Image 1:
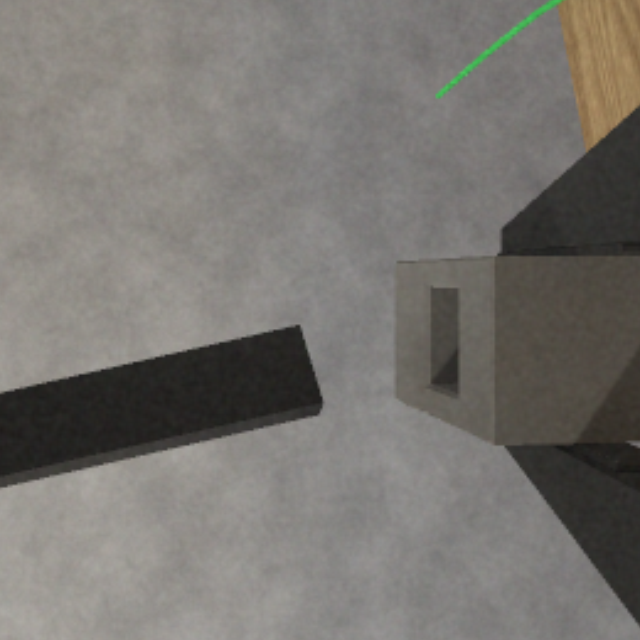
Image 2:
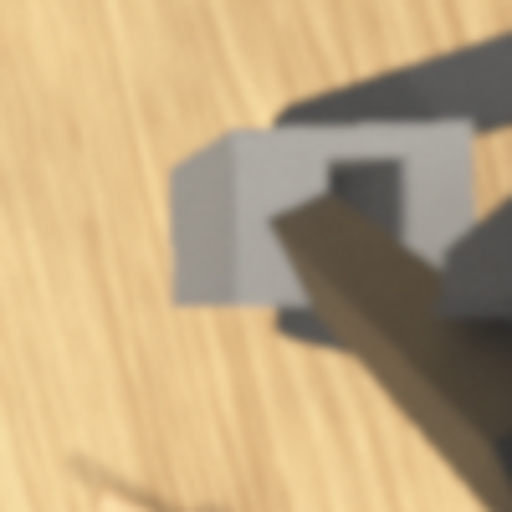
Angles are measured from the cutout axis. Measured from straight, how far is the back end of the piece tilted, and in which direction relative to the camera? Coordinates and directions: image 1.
6°, away from the camera

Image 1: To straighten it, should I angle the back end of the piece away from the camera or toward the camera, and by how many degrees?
Toward the camera, 6 degrees

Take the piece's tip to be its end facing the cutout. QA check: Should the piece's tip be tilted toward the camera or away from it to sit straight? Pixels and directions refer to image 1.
The tip should be tilted 6° away from the camera.

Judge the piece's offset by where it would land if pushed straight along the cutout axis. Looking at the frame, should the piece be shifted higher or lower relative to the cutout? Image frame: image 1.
Higher

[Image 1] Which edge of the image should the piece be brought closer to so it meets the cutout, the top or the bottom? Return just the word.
top

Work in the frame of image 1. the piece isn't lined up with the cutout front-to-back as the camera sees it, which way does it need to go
forward, toward the camera

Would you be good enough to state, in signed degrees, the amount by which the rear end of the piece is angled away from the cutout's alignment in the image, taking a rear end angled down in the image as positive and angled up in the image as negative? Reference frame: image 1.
+12°
